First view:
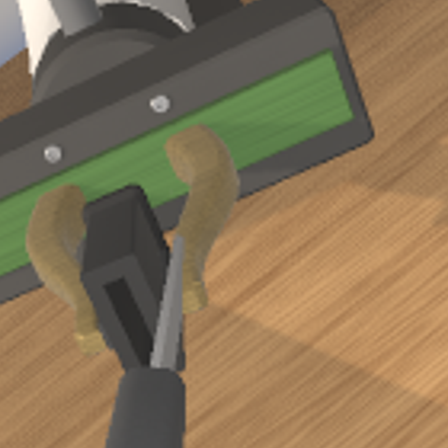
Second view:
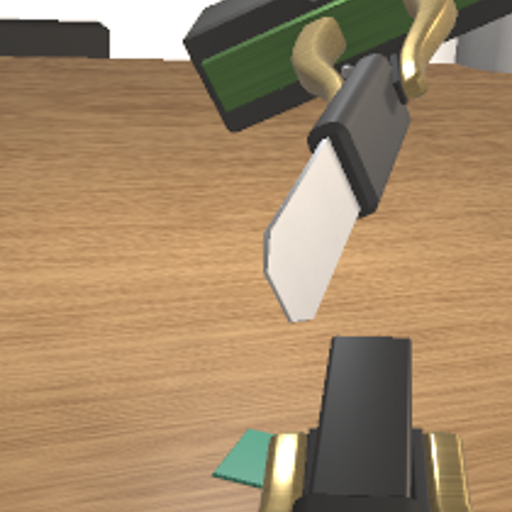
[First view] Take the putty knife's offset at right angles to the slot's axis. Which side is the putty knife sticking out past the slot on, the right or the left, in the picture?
right

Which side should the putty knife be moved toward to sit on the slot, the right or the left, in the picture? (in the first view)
left

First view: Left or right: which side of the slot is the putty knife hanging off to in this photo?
right

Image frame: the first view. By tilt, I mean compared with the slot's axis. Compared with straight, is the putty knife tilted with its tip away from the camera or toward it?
It's tilted with its tip toward the camera.

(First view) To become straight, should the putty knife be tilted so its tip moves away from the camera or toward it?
It should be tilted so its tip moves away from the camera.

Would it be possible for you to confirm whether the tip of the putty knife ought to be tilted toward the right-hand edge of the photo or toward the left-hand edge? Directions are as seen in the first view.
It ought to be tilted toward the left-hand edge.

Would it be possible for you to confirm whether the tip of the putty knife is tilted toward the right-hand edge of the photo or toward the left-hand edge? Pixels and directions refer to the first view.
It is tilted toward the right-hand edge.

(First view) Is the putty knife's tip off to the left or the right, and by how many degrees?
The right, 5.1°

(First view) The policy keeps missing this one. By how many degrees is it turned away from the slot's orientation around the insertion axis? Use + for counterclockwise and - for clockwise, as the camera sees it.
-23.4°

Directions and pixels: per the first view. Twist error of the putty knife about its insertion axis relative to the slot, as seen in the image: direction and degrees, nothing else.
clockwise 23.4°

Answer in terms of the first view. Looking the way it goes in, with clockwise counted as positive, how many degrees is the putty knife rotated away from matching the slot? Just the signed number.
+23.4

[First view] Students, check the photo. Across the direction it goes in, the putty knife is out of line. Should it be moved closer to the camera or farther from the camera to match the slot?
Farther
